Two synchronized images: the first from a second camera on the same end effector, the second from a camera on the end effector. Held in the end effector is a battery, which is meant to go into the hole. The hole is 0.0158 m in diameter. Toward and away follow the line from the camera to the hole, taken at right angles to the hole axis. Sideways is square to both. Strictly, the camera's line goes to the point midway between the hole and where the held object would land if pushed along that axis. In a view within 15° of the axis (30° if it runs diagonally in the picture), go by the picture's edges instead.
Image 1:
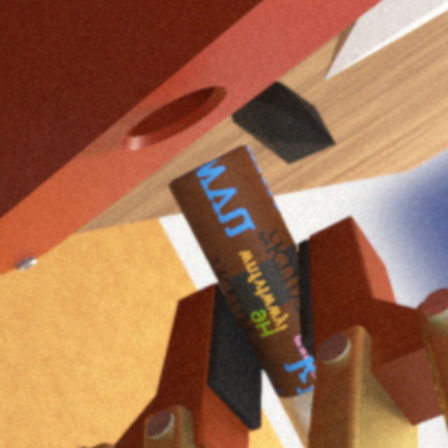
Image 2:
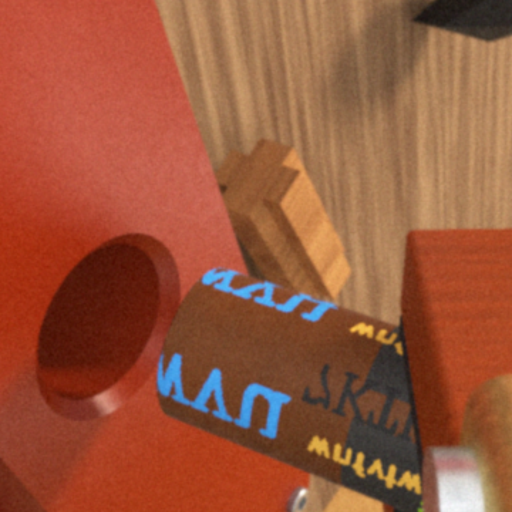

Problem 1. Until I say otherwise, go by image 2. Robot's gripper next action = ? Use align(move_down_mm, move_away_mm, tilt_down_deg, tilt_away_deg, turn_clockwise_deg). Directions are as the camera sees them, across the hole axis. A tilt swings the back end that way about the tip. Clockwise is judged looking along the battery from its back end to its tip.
align(2.1, -1.4, 5, -10, 0)
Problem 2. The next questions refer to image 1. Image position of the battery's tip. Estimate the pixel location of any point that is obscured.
[206, 163]
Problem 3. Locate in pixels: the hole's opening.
[174, 118]
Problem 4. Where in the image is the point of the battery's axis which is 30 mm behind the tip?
[289, 327]
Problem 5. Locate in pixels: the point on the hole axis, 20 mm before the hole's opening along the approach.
[236, 230]
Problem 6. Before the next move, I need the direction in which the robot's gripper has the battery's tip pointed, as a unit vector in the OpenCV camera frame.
[-0.44, -0.88, -0.19]
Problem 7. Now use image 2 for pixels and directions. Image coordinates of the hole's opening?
[114, 328]
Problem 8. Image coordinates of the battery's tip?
[195, 341]
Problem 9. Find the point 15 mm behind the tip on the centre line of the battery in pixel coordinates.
[347, 396]
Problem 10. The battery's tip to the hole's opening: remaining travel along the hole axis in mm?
8 mm
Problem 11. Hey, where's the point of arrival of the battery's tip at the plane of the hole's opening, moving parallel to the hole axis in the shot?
[132, 311]
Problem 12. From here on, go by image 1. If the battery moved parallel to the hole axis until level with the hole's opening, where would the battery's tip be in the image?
[182, 119]
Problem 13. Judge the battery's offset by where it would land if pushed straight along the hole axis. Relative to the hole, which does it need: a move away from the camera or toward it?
toward
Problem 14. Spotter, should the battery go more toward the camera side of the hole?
Yes
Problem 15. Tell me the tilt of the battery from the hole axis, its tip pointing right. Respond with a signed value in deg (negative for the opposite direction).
+2
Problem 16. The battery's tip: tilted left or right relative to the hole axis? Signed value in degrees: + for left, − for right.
-2
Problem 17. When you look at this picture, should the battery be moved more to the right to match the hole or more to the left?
left
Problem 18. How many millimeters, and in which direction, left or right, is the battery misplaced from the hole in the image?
1 mm, right
